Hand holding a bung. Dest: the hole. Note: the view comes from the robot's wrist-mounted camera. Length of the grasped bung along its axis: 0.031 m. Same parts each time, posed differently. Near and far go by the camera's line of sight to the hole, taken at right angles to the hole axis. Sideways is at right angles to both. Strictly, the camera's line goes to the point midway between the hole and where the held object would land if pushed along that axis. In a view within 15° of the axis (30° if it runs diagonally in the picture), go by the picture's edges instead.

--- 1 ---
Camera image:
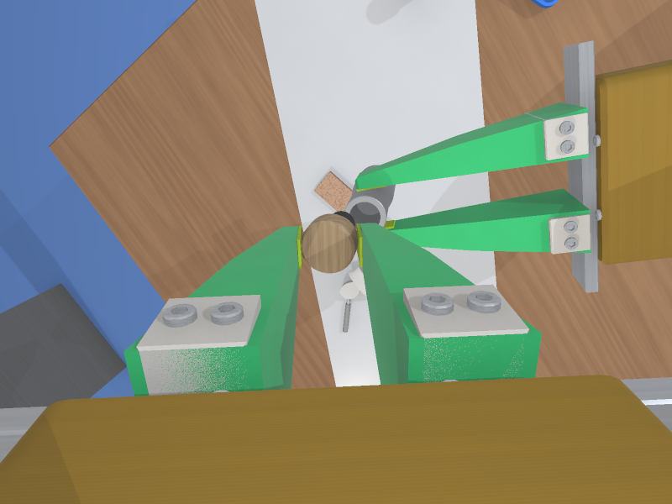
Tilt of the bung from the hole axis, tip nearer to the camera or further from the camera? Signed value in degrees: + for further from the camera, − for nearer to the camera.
0
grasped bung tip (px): (341,224)
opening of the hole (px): (364,217)
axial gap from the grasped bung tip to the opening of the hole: 32.5 mm

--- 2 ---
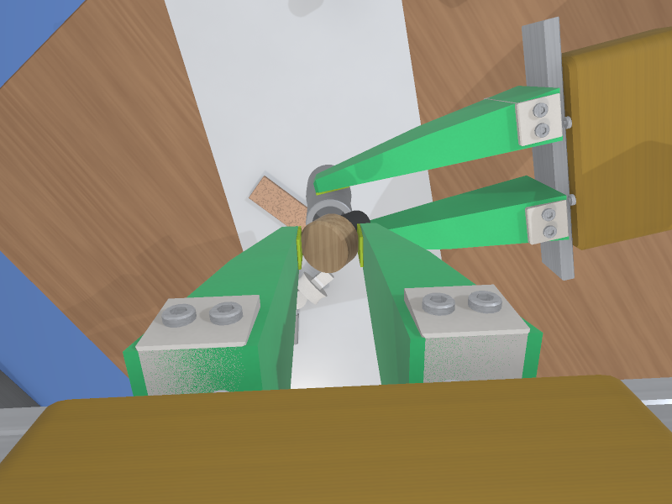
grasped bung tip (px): (358,223)
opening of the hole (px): (330,223)
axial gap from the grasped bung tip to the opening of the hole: 8.0 mm

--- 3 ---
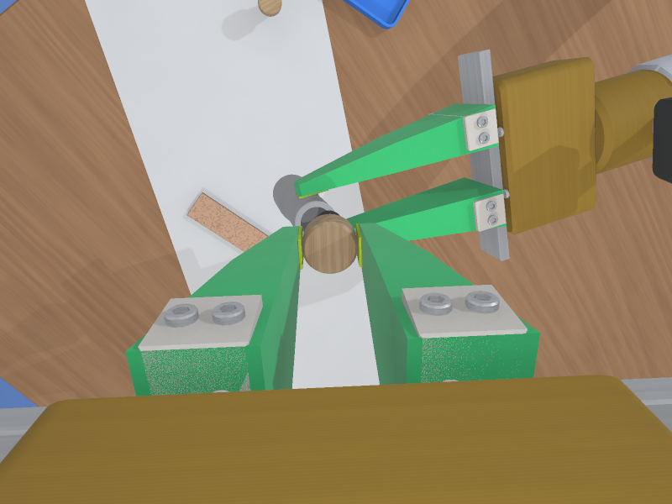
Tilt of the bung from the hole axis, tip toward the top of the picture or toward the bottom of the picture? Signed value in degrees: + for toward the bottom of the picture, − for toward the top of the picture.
-3
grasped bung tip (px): (329,223)
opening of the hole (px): (316,222)
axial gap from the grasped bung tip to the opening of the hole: 30.3 mm

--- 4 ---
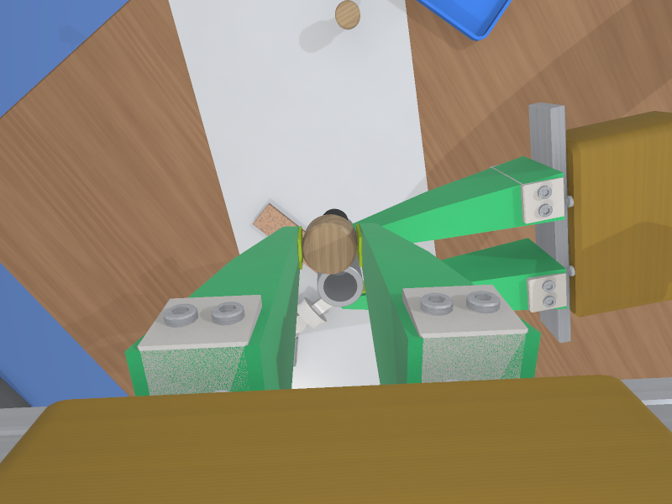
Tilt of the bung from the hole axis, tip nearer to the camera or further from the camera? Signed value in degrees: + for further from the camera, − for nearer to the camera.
-2
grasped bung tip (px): (334,221)
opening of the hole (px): (340,286)
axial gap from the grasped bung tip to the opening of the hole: 3.0 mm

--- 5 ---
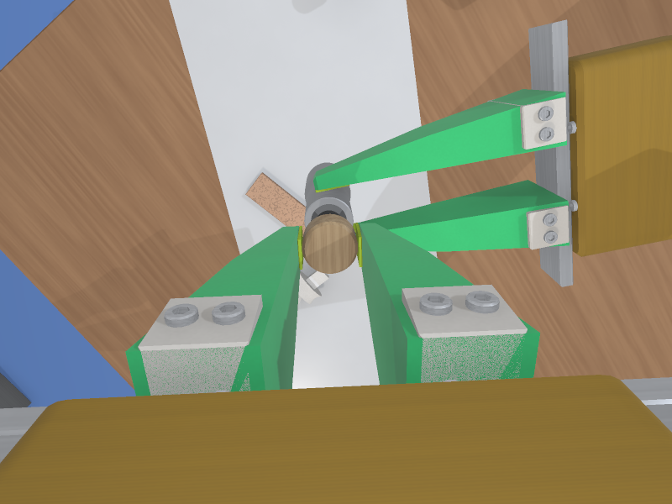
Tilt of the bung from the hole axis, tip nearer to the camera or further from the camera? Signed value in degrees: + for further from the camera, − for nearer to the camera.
0
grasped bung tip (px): (329,223)
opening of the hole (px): (328,221)
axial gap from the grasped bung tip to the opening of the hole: 2.8 mm

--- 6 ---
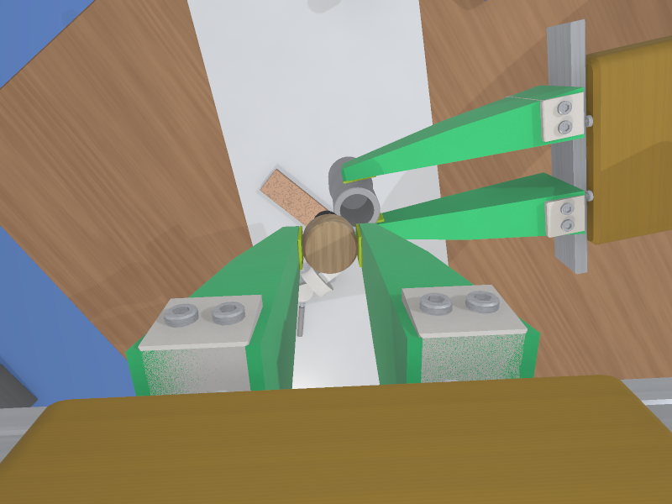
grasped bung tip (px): (326,223)
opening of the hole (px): (357,210)
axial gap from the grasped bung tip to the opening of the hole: 14.1 mm

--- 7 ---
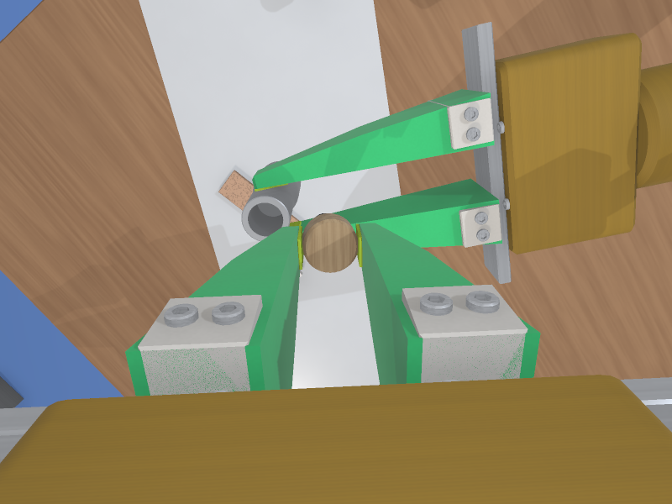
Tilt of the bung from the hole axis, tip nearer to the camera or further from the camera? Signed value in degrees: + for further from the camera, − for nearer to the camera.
+5
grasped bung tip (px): (324,226)
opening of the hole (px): (265,219)
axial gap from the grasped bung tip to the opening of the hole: 7.4 mm

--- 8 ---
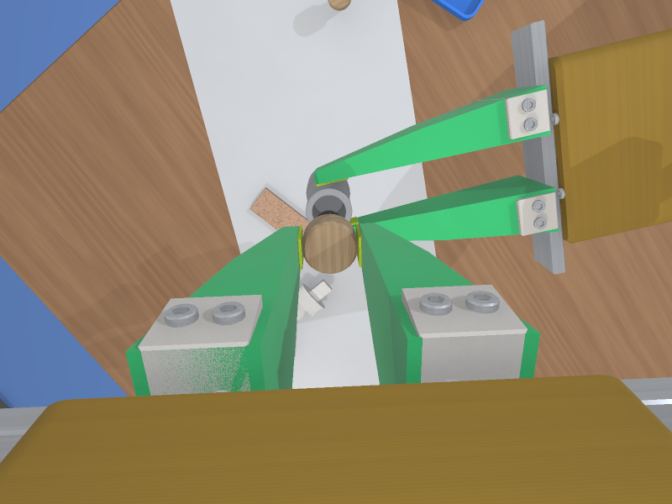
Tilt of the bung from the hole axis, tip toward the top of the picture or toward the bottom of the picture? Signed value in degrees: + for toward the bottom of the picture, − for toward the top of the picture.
-4
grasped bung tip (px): (329,223)
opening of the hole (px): (329,211)
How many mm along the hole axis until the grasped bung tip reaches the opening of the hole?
Can't tell exactly from nearly end-on: roughly 9 to 31 mm. A side view would help.
